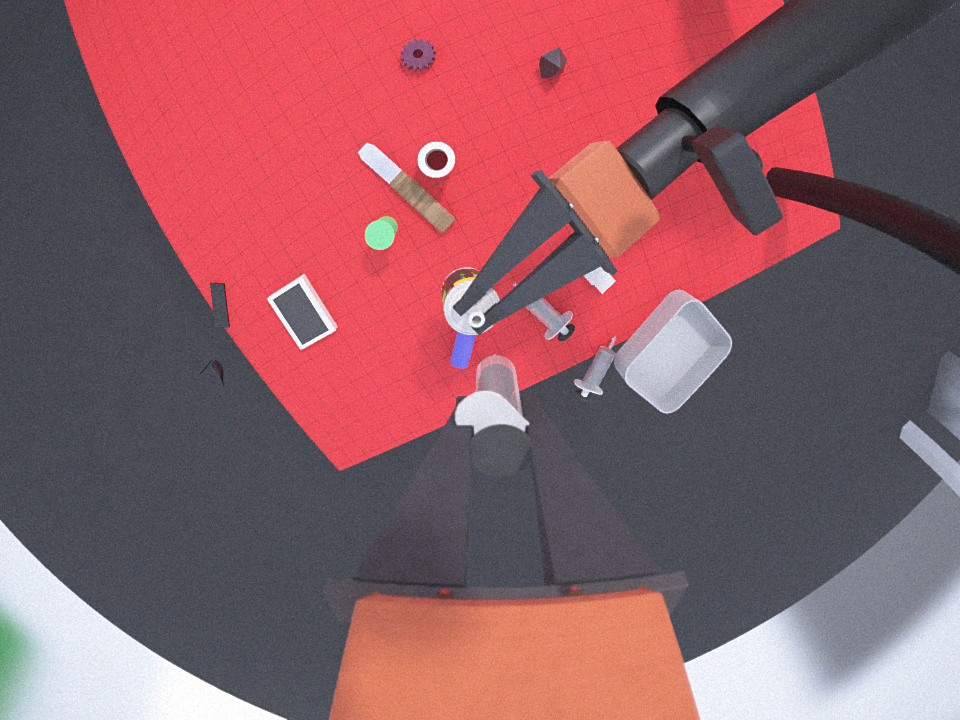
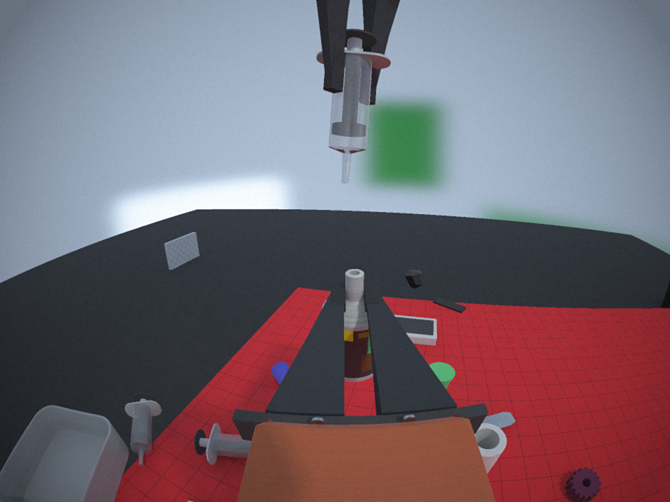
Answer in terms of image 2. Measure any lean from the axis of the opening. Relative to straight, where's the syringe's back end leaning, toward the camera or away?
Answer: It's leaning away from the camera.
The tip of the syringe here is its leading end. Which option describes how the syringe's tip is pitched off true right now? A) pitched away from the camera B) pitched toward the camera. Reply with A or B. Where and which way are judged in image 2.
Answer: B
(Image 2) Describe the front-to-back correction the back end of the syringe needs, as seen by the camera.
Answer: Leaning toward the camera
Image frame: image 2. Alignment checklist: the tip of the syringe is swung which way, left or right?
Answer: left
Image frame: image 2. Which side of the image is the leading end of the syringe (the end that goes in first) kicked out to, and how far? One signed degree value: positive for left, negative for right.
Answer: 5°
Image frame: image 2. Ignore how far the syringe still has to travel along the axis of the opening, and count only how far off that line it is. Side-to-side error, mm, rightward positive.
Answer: -6 mm
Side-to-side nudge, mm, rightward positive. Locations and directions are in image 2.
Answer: 6 mm
